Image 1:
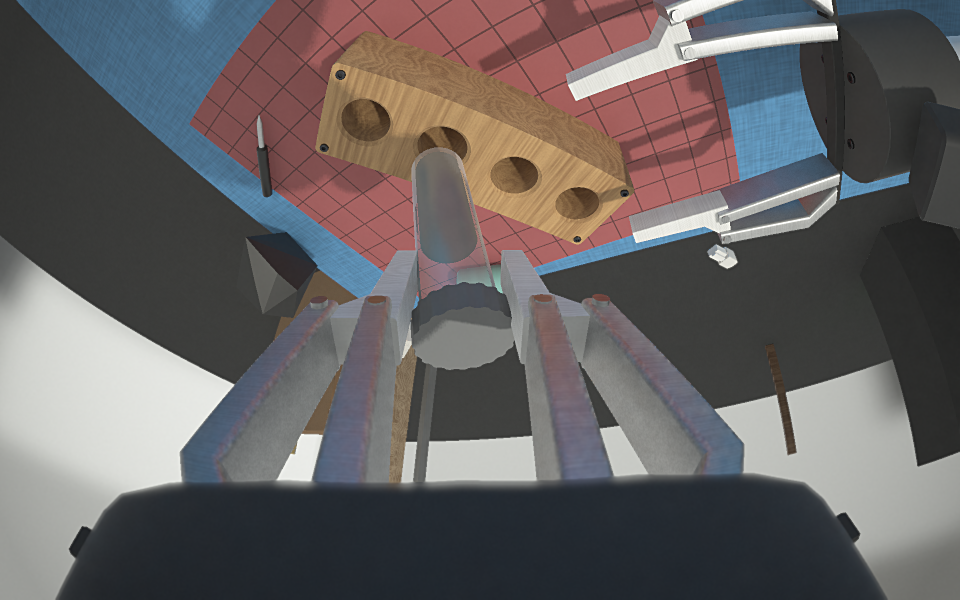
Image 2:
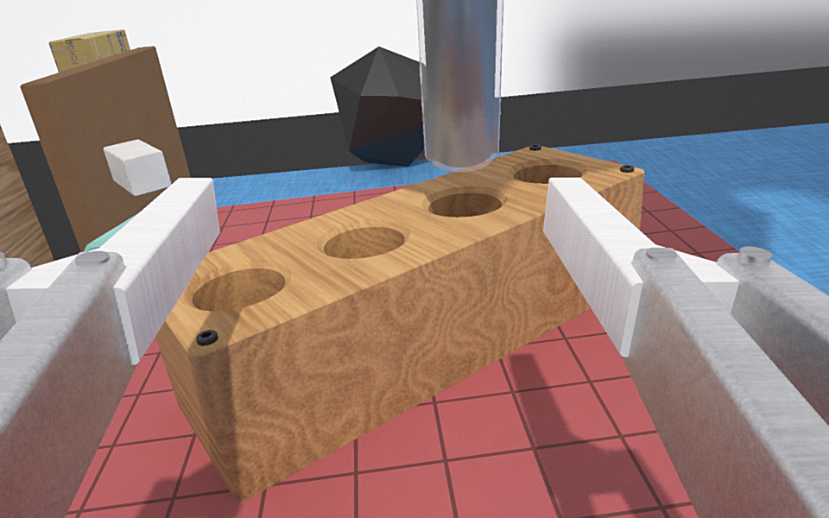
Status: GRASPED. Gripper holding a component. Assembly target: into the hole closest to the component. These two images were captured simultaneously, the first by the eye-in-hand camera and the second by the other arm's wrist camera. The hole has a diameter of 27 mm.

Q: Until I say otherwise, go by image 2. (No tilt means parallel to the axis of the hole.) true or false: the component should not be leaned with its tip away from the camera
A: true
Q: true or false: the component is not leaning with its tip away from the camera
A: false
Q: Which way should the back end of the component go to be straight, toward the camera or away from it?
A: Away from the camera, by 15°.
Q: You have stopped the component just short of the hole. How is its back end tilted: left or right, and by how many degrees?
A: Right, 2°
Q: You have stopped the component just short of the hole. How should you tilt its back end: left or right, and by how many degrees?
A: Left, 2°
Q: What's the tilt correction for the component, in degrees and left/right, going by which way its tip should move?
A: 2° right
